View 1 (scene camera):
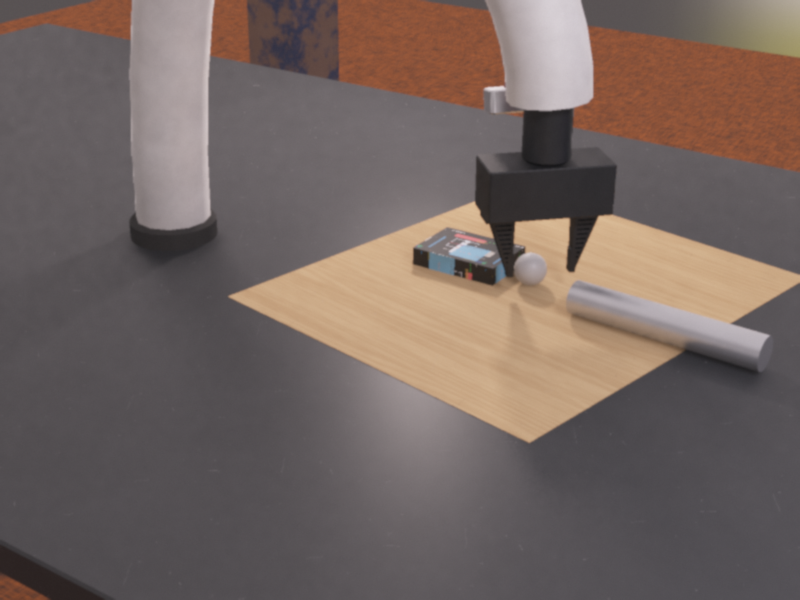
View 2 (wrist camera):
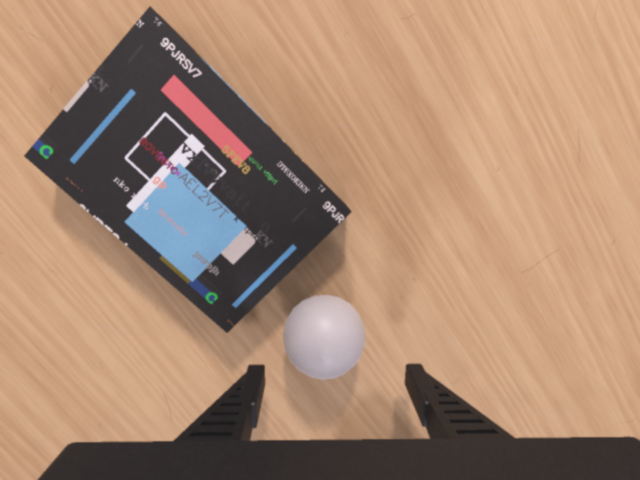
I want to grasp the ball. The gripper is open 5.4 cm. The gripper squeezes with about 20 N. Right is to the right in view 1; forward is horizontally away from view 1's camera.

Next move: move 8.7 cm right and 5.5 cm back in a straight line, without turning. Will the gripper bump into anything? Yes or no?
Yes
